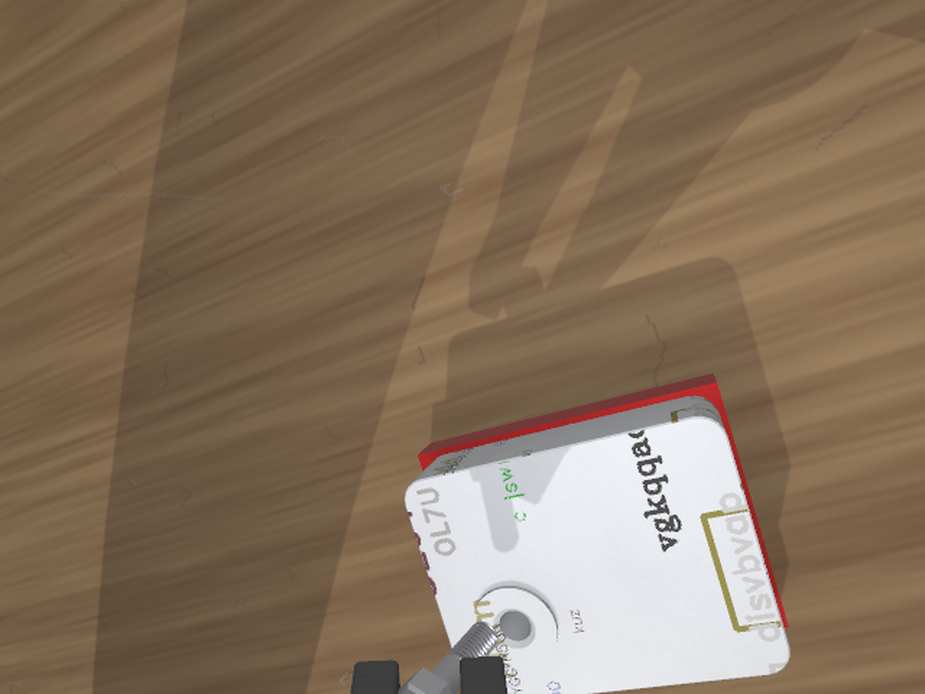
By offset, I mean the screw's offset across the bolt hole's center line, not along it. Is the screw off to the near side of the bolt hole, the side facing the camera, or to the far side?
near

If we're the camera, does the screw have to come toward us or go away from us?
away from us

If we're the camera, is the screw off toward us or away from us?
toward us

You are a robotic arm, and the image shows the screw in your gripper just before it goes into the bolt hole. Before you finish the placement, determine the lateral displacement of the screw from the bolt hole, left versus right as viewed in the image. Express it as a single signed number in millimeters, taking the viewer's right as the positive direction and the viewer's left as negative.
-5.0 mm

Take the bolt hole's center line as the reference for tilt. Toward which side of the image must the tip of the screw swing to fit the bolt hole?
Left

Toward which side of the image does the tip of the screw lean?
Right

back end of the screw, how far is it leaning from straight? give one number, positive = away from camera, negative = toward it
+10°
